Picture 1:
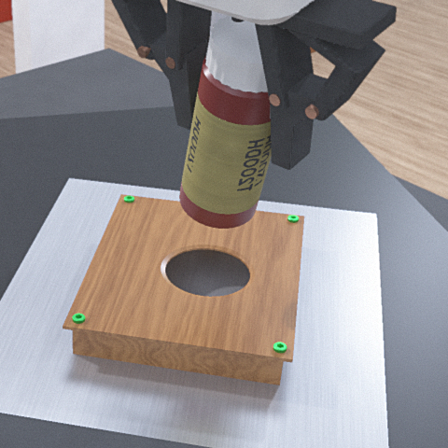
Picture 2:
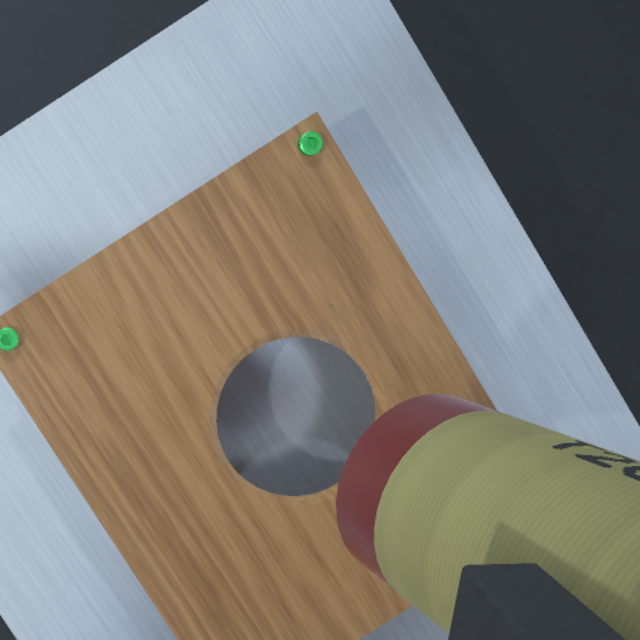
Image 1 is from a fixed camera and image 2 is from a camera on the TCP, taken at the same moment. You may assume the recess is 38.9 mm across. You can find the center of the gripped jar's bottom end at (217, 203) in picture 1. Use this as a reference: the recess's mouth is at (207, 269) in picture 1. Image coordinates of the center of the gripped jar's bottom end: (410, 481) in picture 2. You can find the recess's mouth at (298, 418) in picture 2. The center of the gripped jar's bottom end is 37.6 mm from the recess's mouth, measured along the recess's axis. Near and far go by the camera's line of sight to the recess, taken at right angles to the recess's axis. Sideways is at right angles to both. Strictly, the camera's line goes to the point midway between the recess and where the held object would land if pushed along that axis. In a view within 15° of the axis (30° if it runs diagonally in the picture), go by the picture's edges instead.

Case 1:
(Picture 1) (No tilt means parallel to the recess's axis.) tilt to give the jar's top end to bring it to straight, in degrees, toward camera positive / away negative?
-14.0°
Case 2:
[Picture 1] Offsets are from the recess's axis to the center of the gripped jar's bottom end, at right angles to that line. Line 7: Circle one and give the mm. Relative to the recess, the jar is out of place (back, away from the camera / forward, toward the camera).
Forward, toward the camera, 4.7 mm
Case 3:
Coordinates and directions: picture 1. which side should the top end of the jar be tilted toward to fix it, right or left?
left
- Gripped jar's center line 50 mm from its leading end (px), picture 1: (238, 111)
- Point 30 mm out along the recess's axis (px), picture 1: (212, 213)
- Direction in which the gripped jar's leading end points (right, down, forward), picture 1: [-0.08, 0.67, 0.74]
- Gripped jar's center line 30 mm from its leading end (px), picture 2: (598, 586)
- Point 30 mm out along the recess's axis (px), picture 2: (363, 454)
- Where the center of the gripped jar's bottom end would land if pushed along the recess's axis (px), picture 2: (315, 429)
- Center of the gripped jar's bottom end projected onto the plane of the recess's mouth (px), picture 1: (211, 276)
